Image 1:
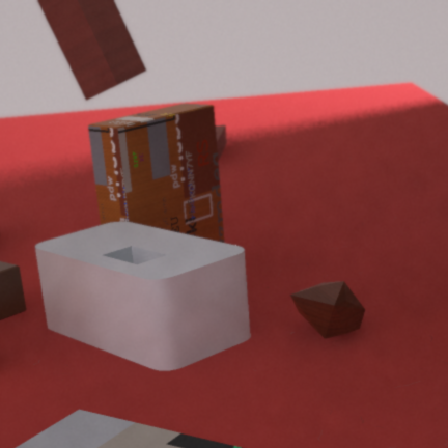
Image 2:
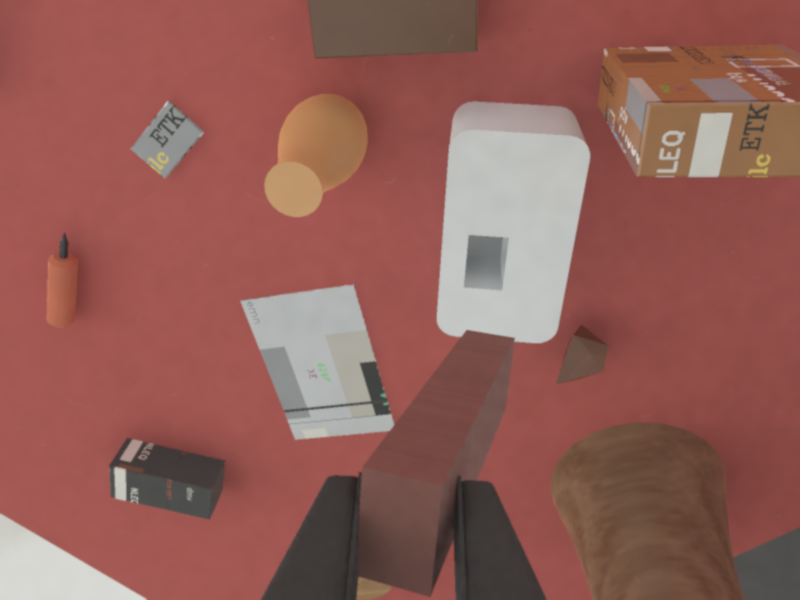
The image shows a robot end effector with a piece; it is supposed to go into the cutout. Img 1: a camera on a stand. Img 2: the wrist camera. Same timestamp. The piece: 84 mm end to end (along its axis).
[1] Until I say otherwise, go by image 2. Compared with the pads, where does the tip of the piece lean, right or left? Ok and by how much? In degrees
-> Right, 16°

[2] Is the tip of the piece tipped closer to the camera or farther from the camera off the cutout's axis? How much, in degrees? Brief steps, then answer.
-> Tip at (486, 369)
50 mm back along its center line: (444, 444)
If it were straight, that would be at (487, 506)
The difference has a component of 49.5 px closer to the camera
At about 3.26 px/mm, that's 49.5 / 3.26 = 15.2 mm
Its rear end leans asin(15.2 / 50) = 18° that way, so its tip points farther from the camera
Answer: Farther, 18°

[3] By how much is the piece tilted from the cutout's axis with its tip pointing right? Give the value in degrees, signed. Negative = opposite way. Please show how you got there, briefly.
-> Tip at (486, 369)
50 mm back along its center line: (444, 444)
If it were straight, that would be at (487, 506)
The difference has a component of 41.6 px left
At about 4.58 px/mm, that's 41.6 / 4.58 = 9.1 mm
Its rear end leans asin(9.1 / 50) = 10° that way, so its tip points right
Answer: 10

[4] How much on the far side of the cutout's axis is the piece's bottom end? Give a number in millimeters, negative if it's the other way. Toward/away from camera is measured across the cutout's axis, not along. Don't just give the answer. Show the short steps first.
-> Image 2: tip at (486, 369), cutout at (485, 263)
Image 1: tip at (116, 85), cutout at (134, 255)
Let g be the gap along the axis, d the offset away from image 2's camera, and s the offset to the right in image 2
s ≈ -0.2 mm
In image 2 it looks 30.3 mm out along the axis: 0.48 g + 0.88 d = 30.3
In image 1 it looks 59.1 mm out along the axis: 0.96 g - 0.2 d + 0.18 s = 59.1
Solving: g = 61.8 mm, d = 0.7 mm
Answer: 0.7
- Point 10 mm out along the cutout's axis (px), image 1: (131, 229)
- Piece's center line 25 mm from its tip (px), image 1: (83, 17)
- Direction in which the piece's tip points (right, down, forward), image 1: [0.42, 0.86, 0.29]
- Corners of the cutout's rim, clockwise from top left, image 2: (468, 234), (509, 237), (502, 290), (463, 287)
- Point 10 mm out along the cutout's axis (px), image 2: (485, 276)
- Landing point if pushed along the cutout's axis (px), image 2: (485, 265)
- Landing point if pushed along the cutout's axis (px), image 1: (135, 255)

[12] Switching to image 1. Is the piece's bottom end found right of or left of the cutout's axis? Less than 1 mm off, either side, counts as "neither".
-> neither
